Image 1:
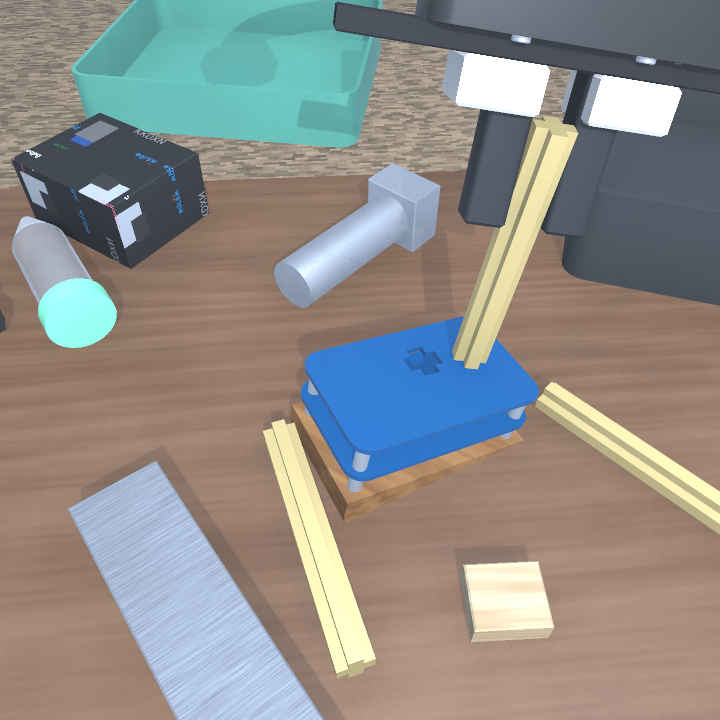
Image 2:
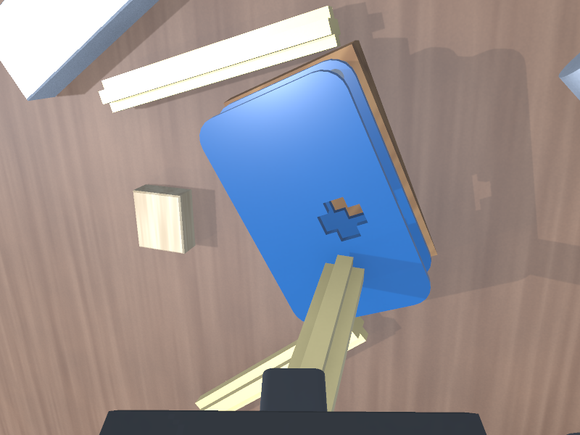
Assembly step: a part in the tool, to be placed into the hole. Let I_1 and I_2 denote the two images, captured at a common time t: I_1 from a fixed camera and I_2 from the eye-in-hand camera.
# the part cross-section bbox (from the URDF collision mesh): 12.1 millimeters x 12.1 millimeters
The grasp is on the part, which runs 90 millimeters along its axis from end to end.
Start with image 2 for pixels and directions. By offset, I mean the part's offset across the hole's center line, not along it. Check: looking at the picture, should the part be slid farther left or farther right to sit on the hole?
Farther left

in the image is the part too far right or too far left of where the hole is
too far right

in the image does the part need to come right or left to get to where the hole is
left

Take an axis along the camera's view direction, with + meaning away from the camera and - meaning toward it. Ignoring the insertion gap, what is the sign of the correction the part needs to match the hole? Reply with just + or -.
-

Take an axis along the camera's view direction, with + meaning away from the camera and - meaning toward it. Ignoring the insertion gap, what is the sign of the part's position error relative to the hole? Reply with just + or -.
+

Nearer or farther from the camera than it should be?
farther

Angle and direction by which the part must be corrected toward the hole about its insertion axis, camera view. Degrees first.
27° counterclockwise
